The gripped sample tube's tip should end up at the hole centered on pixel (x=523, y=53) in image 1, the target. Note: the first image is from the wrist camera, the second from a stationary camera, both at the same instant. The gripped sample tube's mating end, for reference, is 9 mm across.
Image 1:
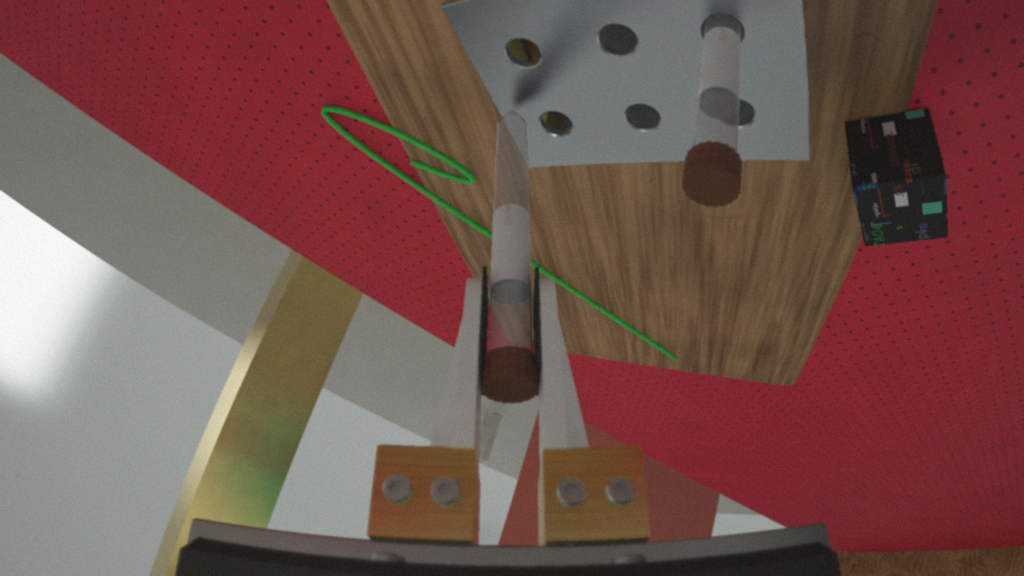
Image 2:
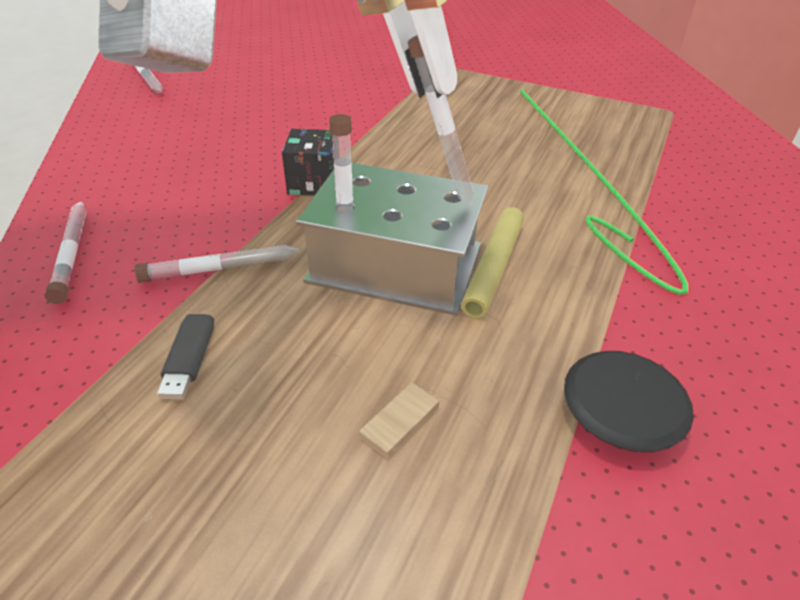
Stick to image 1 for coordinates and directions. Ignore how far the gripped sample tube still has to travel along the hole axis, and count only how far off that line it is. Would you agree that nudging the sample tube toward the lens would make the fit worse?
No
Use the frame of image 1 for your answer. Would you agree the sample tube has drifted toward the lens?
No
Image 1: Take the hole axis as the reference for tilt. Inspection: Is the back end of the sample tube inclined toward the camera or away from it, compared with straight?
The back end is inclined 15° toward the camera.
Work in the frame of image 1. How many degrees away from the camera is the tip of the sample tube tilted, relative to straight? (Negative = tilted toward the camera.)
15°
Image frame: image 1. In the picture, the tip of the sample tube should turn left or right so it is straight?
right
